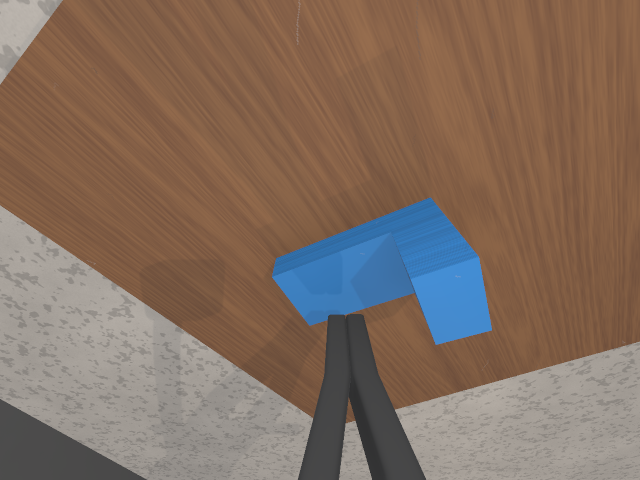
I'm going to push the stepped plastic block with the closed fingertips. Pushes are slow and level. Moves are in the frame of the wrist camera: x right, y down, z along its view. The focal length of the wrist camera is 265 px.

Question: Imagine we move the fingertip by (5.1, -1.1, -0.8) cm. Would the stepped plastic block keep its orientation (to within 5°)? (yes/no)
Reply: no
